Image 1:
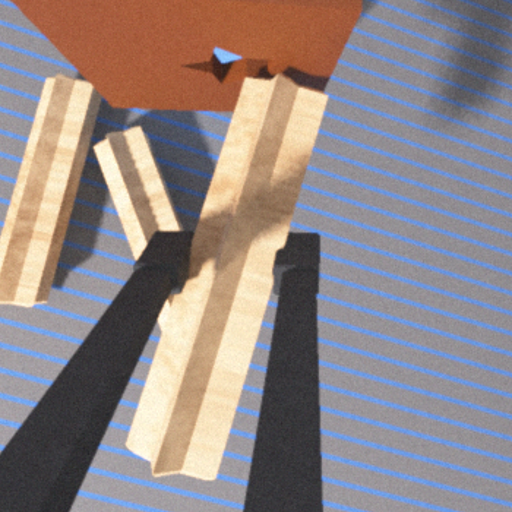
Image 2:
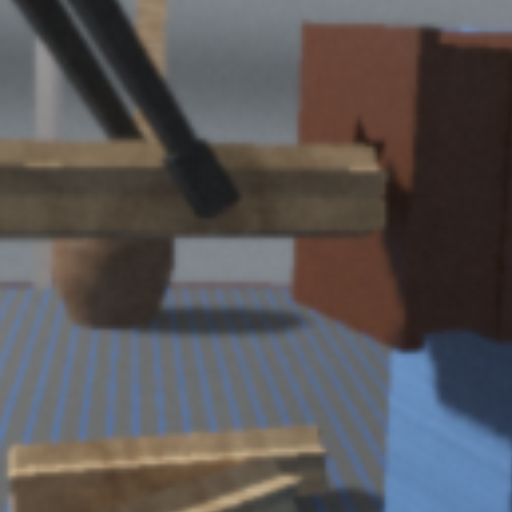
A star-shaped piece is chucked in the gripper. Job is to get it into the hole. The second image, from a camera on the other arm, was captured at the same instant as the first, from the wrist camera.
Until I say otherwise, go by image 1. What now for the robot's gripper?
Tilt the star-shaped piece's back end 16.0 degrees to the right, pivoting on its tip. Shift the star-shaped piece 1.27 cm to the left and 0.46 cm nearer to the camera. Then guide it straight in.
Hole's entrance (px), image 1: [236, 68]
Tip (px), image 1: [290, 88]
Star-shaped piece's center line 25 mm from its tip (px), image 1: [260, 186]
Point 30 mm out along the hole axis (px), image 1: [233, 198]
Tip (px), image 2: [378, 194]
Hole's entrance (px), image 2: [363, 168]
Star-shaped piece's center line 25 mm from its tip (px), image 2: [265, 193]
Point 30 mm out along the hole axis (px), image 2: [241, 169]
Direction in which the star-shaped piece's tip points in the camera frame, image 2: [0.96, 0.00, 0.29]
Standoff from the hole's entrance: 0.26 cm
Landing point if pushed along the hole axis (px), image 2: [389, 194]
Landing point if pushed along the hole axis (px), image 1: [290, 77]
